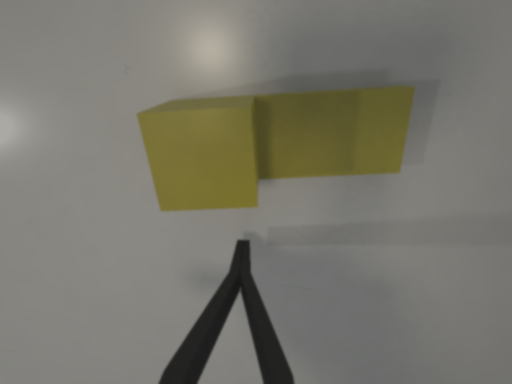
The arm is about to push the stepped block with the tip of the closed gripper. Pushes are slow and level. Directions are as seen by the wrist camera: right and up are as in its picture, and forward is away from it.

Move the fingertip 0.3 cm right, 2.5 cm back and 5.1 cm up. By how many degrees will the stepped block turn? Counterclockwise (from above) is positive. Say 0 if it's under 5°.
0
